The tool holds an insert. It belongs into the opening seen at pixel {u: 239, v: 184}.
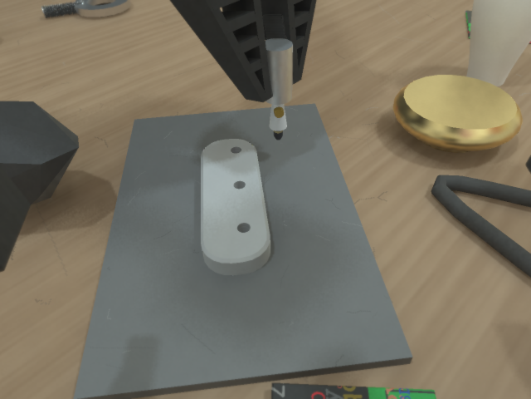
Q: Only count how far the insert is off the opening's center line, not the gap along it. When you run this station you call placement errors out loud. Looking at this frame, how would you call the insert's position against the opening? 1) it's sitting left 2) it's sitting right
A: 2
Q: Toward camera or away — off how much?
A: 27.8 mm away from the camera.
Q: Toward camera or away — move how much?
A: 27.8 mm toward the camera.
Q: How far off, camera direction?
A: 27.8 mm too far from the camera.
